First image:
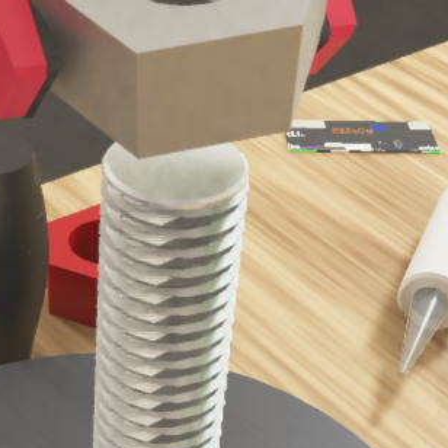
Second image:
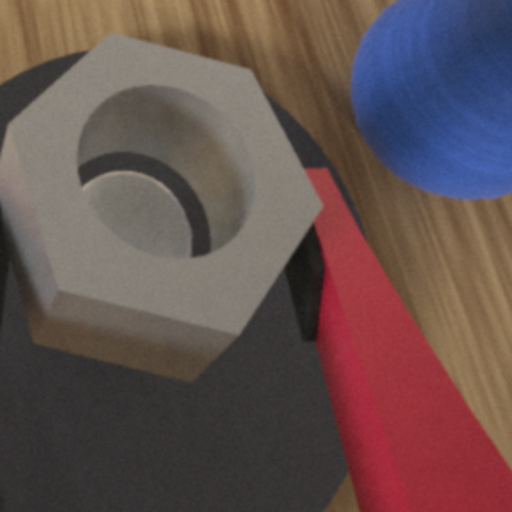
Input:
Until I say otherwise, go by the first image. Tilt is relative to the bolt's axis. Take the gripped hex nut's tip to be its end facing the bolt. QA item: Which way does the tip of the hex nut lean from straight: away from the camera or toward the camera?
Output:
The tip leans 16° away from the camera.

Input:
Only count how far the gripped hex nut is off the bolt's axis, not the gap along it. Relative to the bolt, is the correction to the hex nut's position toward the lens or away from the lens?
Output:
Toward the lens

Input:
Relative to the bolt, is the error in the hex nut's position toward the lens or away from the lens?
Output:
Away from the lens

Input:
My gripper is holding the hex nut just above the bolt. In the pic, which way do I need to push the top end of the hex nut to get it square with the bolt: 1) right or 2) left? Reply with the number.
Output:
1

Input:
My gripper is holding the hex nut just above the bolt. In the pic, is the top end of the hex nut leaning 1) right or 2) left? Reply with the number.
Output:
2
